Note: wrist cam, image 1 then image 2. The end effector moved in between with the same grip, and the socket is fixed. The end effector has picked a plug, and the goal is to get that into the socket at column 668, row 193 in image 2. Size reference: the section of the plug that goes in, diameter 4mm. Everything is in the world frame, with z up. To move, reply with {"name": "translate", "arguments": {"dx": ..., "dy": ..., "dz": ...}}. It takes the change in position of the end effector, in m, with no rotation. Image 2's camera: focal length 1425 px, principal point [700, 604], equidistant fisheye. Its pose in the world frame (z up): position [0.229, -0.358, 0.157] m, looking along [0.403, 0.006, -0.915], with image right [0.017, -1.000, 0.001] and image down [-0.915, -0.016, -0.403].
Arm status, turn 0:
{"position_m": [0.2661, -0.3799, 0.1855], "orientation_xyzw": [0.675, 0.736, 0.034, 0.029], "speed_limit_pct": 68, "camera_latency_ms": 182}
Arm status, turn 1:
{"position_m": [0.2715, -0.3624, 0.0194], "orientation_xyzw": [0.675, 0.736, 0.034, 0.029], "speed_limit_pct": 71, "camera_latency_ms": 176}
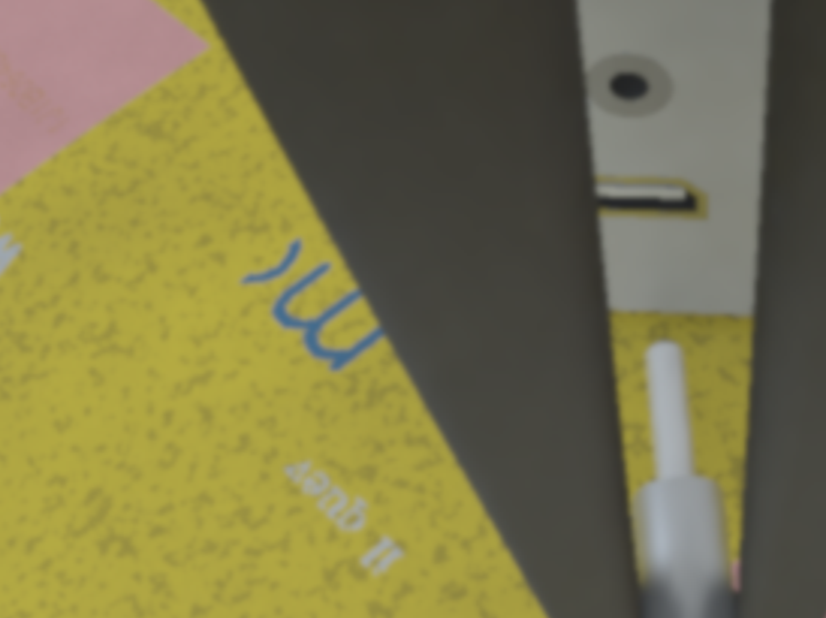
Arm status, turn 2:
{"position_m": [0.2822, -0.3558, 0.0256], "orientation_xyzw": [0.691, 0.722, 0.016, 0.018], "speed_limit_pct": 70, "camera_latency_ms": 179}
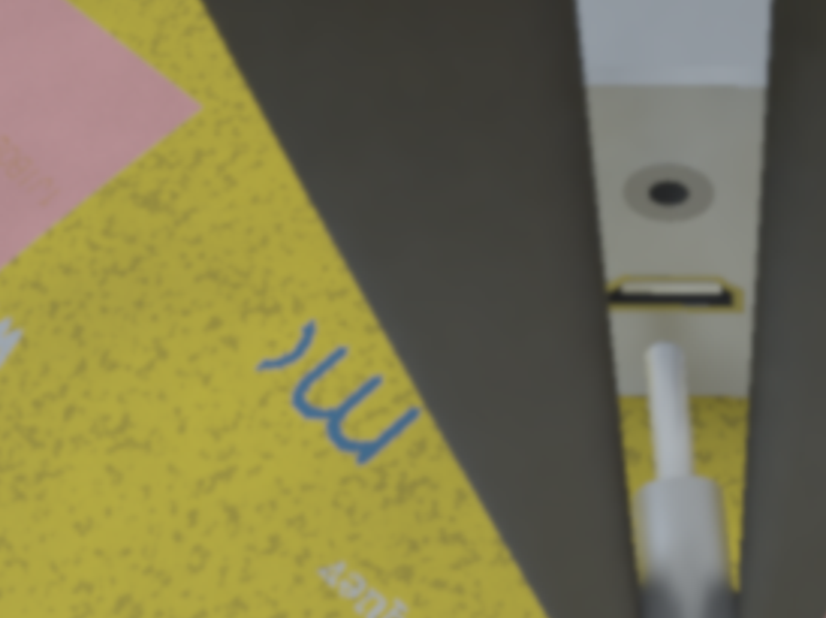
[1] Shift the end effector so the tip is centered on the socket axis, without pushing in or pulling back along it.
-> {"name": "translate", "arguments": {"dx": 0.0000, "dy": -0.0004, "dz": 0.0116}}
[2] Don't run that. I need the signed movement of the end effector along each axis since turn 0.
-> [0.0161, 0.0241, -0.1599]
